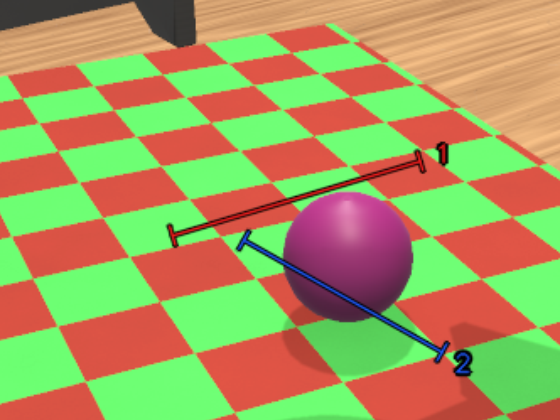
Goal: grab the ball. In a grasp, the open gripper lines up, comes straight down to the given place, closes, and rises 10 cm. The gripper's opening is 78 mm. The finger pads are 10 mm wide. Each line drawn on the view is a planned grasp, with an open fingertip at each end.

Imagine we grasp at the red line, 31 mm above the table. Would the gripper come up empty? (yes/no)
yes
